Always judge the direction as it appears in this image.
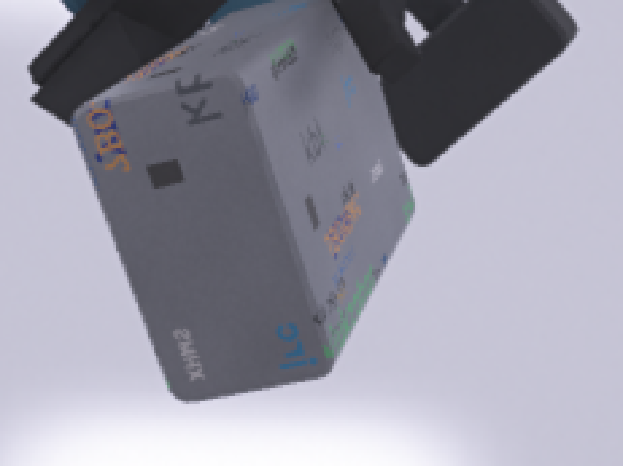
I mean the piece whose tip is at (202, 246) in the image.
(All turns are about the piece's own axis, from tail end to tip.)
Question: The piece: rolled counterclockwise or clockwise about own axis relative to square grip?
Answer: clockwise
